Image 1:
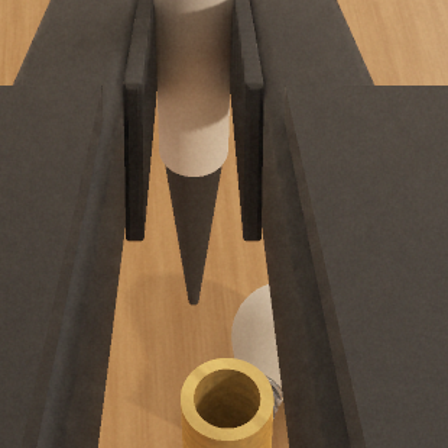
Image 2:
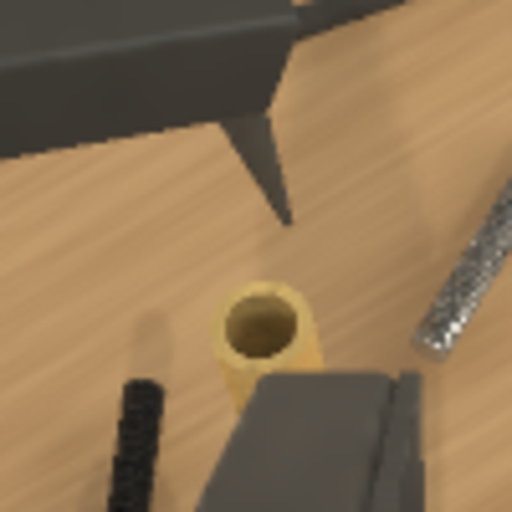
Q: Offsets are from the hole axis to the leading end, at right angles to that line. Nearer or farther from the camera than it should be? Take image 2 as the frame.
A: farther
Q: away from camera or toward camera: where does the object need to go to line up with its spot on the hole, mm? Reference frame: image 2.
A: toward camera, 6.5 mm
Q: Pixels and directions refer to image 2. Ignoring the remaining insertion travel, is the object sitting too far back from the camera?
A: Yes.
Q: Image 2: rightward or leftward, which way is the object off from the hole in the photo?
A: rightward
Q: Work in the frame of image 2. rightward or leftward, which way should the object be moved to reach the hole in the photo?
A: leftward
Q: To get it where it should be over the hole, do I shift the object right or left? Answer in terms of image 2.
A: left
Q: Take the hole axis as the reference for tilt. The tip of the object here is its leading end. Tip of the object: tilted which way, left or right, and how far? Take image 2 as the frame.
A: 5° to the right
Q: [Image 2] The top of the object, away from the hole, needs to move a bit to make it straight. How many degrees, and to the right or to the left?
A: 5° to the right
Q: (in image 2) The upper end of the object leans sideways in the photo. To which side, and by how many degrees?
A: Left, 5°
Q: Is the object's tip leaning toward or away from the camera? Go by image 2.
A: It's leaning away from the camera.
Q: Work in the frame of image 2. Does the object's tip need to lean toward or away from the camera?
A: It needs to lean toward the camera.
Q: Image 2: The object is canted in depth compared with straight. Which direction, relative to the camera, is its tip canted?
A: Away from the camera
